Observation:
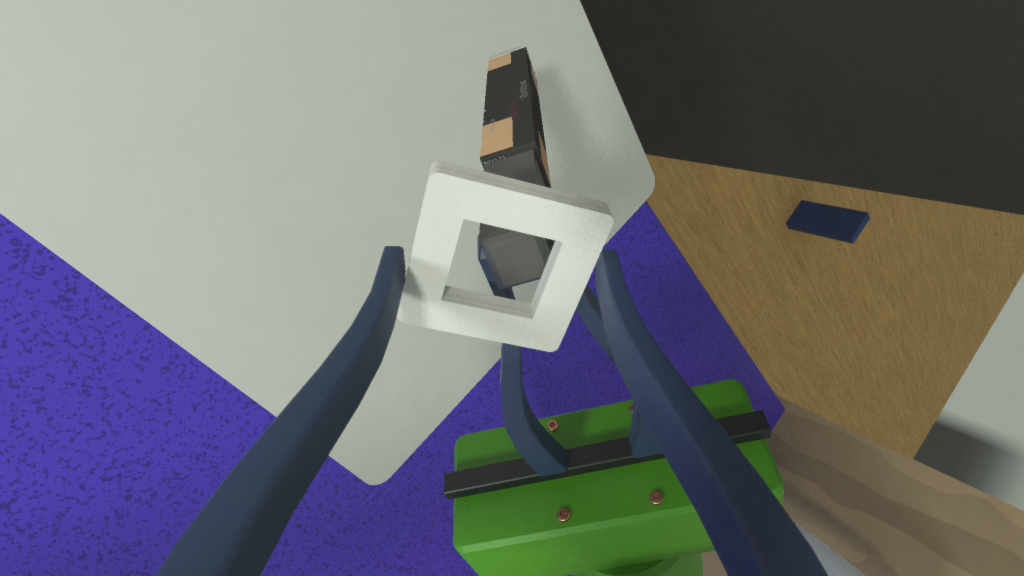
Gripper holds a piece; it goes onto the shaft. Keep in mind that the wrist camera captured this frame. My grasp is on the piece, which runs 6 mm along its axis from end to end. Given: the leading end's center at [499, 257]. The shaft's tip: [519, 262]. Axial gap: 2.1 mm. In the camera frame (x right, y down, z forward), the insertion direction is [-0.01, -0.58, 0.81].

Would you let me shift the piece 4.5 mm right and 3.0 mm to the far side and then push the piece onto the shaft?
Not yet. Turn the piece 35° counterclockwise, as seen from its rear end. Then make that move, and slide it straight on.
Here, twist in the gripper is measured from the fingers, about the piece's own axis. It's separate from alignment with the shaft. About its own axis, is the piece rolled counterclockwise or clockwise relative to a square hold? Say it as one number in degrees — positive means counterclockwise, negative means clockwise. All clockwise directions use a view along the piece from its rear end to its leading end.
-15
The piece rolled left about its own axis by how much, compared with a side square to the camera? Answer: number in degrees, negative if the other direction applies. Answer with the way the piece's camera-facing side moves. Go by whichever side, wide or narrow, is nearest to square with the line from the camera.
-17
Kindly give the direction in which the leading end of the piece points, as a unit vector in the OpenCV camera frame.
[-0.03, -0.59, 0.81]
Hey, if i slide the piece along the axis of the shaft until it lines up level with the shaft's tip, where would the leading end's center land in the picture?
[499, 252]
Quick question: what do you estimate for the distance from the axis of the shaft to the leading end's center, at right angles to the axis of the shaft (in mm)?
5.4 mm
